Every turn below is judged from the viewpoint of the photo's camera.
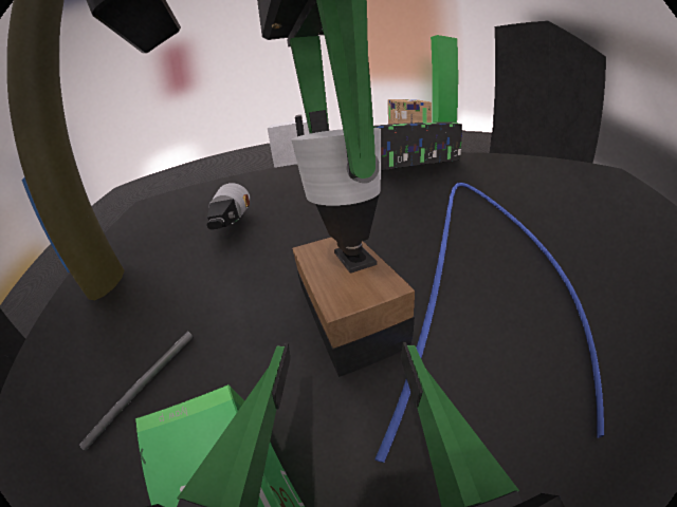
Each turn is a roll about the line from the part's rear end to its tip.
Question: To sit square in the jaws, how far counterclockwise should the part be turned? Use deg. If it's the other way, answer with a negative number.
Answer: -7.1
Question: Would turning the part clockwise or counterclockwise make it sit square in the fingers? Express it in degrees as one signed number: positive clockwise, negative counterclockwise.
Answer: +7.1
